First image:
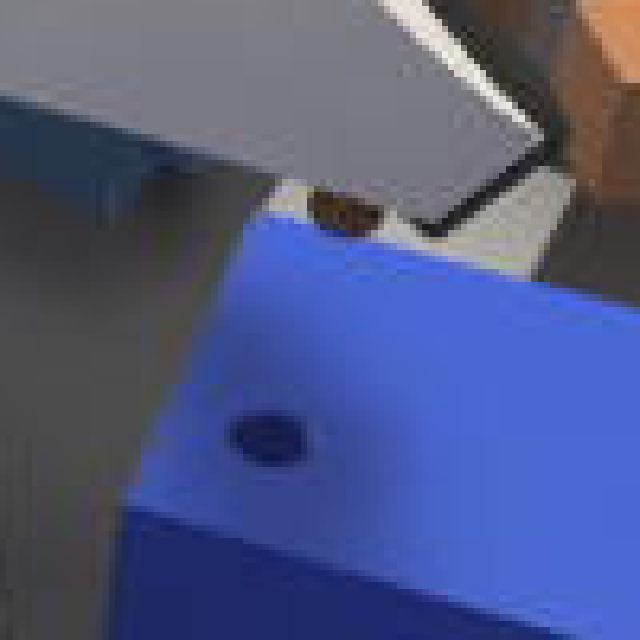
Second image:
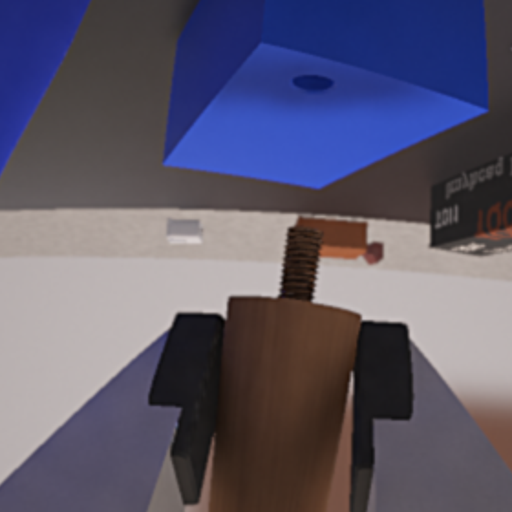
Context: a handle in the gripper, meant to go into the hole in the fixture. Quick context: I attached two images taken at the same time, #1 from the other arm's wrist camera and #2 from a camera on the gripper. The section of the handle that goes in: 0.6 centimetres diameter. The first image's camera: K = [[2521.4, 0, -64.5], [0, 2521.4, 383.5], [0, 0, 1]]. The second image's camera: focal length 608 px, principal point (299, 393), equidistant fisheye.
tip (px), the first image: (345, 214)
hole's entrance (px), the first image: (271, 435)
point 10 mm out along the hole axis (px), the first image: (288, 346)
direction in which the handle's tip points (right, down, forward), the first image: [-0.02, 0.67, 0.75]
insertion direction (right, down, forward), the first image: [-0.04, 0.73, 0.69]
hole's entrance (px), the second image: (312, 85)
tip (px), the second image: (305, 230)
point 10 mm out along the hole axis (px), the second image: (309, 142)
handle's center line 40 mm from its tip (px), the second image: (270, 489)
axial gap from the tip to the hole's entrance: 24 mm
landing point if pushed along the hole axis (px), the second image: (313, 91)
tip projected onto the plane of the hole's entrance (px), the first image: (302, 434)

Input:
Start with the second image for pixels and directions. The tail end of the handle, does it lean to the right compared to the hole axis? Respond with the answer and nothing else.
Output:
no

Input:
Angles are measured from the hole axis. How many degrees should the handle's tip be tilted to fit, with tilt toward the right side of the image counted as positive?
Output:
-5°

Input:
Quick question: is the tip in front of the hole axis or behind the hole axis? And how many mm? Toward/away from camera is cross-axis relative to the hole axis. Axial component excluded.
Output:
behind, 3 mm

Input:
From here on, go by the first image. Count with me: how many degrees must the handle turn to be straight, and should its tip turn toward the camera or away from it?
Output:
5 degrees, toward the camera.

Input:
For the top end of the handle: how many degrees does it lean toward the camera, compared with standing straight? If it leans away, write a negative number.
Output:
+5°

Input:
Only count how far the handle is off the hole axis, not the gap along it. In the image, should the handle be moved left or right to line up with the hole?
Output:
Left

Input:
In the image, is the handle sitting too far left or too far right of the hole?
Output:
Right
